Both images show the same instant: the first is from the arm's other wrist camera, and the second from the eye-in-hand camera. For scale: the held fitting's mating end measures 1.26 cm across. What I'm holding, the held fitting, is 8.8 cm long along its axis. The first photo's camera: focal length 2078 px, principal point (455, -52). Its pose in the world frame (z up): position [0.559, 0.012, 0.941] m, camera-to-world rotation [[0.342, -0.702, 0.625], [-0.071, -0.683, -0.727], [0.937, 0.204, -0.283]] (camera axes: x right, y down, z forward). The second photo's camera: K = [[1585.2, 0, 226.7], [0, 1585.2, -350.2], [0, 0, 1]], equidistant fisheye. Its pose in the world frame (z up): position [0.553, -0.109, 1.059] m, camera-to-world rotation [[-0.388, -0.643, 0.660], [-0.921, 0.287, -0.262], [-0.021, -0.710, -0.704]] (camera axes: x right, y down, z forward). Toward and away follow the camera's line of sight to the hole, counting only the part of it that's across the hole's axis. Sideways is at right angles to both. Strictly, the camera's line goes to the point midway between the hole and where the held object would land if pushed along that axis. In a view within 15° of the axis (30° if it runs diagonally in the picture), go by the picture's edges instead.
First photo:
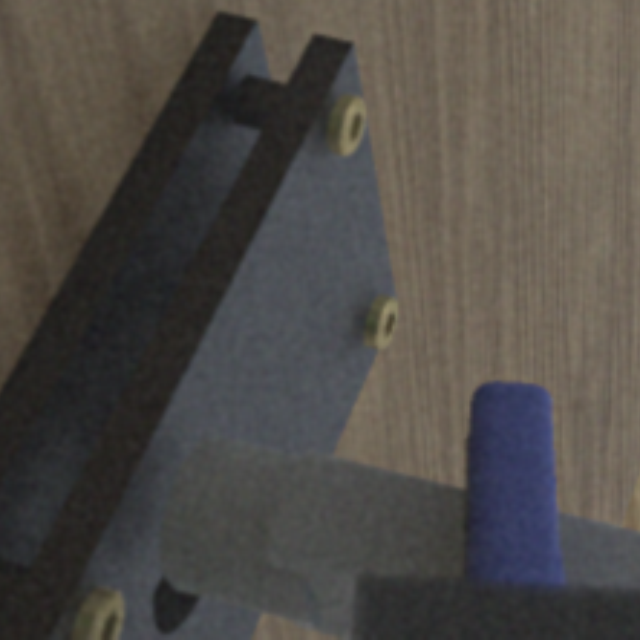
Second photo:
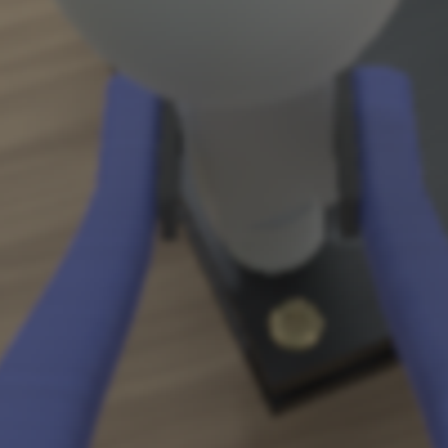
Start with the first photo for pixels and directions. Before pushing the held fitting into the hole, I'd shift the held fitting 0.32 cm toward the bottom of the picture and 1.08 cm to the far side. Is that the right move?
Not yet. Swing the held fitting's tail end 2 deg toward the bottom of the picture and 3 deg to the far side, pivoting on its tip. Then make that move, and push it straight in.
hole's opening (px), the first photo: (191, 551)
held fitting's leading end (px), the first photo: (194, 510)
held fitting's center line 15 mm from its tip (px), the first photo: (362, 554)
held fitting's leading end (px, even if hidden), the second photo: (273, 225)
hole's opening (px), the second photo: (352, 193)
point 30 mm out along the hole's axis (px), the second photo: (365, 74)
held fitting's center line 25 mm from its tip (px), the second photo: (259, 131)
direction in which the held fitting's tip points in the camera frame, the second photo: [0.09, 0.70, 0.71]
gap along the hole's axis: 0.29 cm
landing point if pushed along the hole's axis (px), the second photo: (273, 234)
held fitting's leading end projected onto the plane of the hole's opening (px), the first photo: (163, 500)
